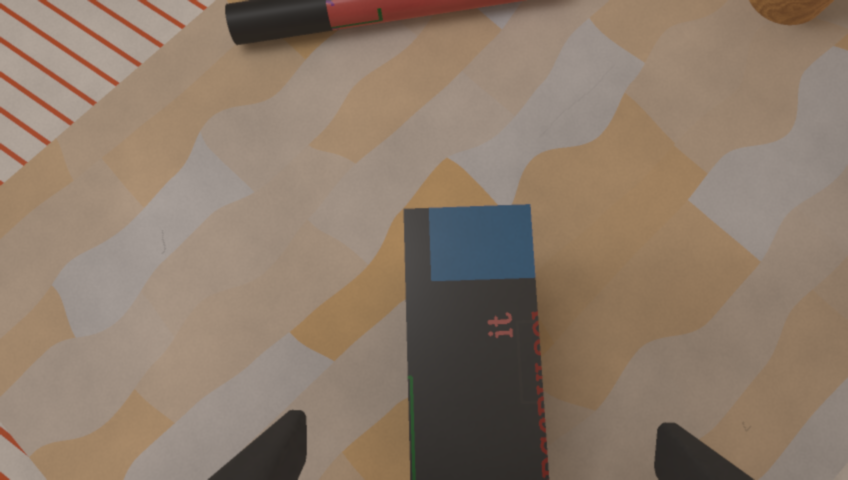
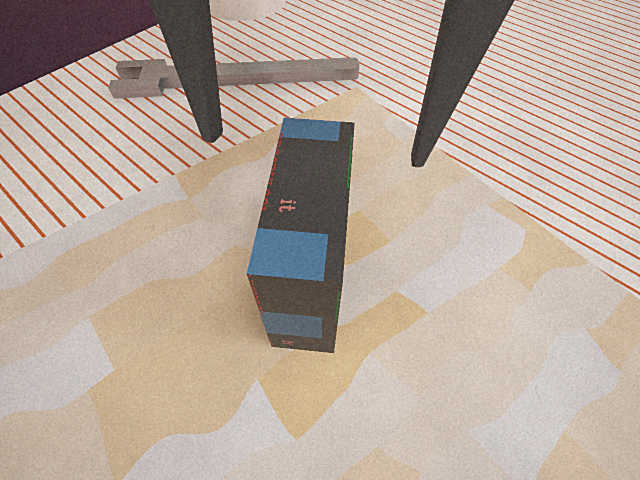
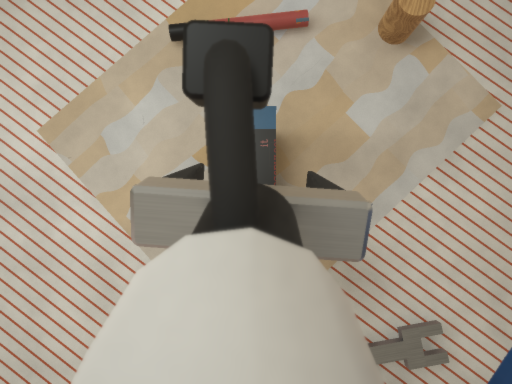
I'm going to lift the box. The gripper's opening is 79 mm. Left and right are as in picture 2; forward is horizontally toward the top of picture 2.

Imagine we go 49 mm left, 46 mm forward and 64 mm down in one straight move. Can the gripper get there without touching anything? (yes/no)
no
